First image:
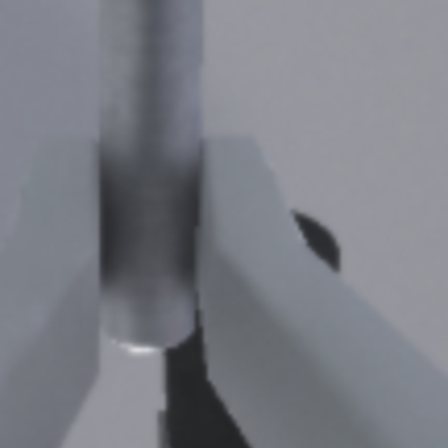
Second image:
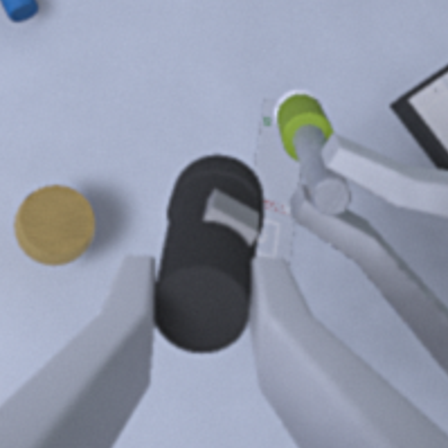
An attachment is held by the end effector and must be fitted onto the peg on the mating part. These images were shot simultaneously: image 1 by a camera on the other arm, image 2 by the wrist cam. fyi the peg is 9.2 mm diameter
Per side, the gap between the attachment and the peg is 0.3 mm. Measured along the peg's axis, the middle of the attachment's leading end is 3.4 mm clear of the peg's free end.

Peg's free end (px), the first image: [147, 328]
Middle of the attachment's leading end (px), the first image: [246, 245]
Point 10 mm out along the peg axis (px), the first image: [146, 417]
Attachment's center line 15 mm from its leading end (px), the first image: [244, 358]
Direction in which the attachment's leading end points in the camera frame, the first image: [-0.02, -0.92, -0.38]
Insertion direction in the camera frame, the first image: [0.00, -0.94, -0.34]
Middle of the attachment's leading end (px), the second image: [218, 197]
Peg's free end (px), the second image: [331, 198]
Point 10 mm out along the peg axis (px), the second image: [337, 214]
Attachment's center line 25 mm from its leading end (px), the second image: [211, 241]
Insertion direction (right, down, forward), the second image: [0.02, -0.36, 0.93]
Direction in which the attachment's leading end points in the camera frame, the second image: [0.07, -0.35, 0.93]
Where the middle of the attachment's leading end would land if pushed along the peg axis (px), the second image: [218, 192]
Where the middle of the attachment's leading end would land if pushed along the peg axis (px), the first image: [247, 218]
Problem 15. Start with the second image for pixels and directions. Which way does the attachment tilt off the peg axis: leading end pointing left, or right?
Right
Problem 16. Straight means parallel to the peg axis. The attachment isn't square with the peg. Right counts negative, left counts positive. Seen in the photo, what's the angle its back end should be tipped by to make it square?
-3°
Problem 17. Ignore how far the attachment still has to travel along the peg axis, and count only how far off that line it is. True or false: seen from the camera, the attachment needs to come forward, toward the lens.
False
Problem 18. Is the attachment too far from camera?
No
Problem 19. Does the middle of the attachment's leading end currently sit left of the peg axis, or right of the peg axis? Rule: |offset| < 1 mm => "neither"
Left
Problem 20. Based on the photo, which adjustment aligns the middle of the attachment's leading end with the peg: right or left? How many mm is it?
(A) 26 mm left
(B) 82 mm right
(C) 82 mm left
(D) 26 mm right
D
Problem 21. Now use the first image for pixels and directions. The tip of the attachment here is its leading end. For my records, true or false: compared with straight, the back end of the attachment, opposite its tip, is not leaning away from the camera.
False
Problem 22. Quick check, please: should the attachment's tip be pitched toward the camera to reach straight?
No
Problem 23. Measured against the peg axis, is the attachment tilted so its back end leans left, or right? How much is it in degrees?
1° right
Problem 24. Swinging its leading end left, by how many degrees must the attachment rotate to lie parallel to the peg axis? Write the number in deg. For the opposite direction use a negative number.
-1
